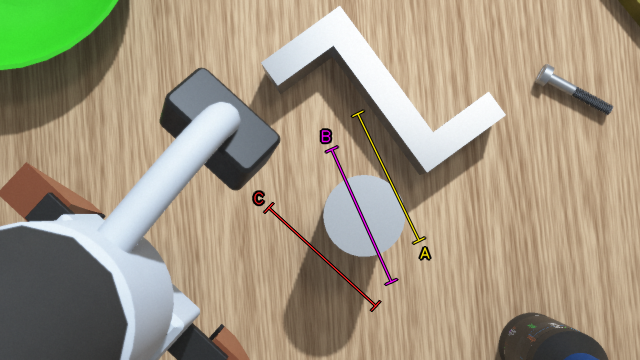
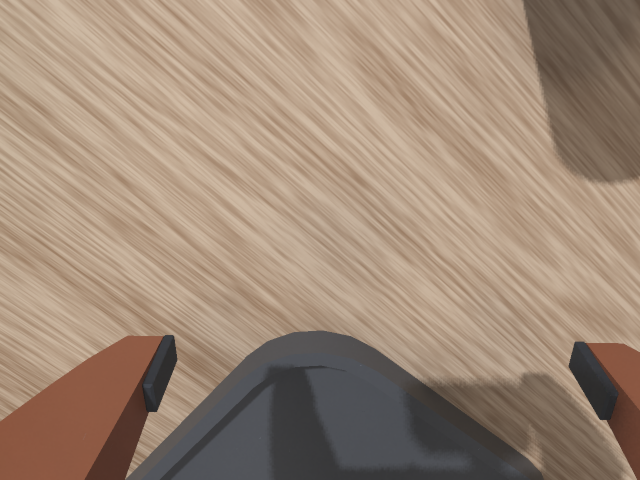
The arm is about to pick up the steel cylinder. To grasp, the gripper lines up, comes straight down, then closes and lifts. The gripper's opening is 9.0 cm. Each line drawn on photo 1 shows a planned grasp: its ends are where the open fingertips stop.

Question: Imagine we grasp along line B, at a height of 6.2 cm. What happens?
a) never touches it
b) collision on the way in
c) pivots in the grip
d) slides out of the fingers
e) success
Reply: e

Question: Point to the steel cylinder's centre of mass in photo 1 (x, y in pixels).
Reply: (360, 215)
